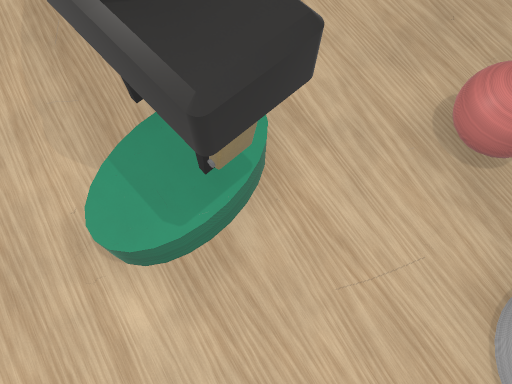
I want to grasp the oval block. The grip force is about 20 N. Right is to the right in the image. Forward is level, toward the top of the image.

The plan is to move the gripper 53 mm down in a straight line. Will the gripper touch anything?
Yes.
